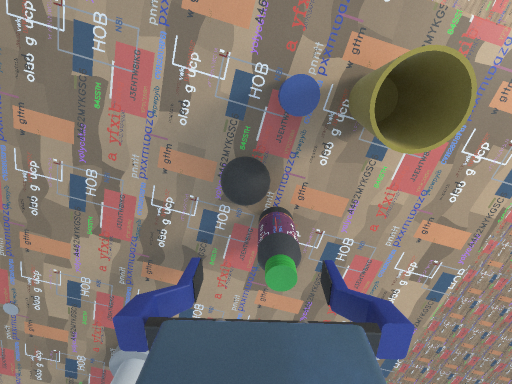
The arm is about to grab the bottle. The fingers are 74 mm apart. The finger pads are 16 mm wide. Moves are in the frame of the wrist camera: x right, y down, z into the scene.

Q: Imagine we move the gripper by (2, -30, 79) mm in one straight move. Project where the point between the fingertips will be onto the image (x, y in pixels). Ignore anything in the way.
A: (262, 211)

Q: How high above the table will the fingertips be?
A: 70 mm

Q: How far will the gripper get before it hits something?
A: All the way

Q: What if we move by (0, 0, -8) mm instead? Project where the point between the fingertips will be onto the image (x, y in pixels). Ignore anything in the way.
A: (263, 273)

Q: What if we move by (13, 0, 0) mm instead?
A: (282, 269)

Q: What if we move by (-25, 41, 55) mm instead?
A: (231, 298)

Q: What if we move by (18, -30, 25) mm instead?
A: (286, 217)

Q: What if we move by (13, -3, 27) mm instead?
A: (278, 253)

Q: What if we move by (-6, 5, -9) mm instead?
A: (252, 283)

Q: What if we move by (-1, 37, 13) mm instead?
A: (260, 318)

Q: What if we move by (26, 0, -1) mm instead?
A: (304, 269)
